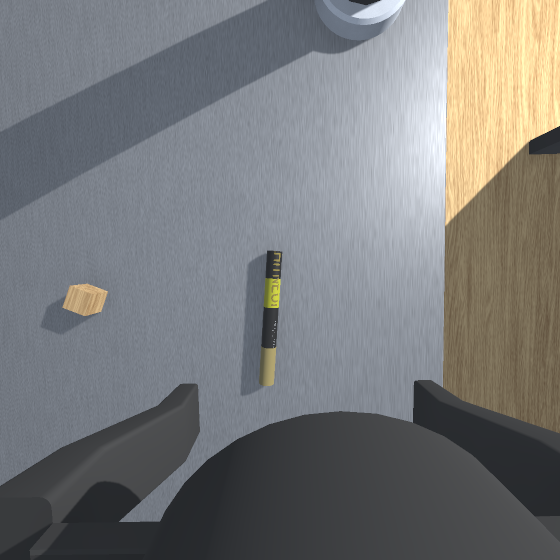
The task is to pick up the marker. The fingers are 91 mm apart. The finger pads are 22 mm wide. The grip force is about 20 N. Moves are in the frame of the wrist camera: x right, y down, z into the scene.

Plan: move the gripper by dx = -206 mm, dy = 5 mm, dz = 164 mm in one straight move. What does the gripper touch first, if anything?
Nothing
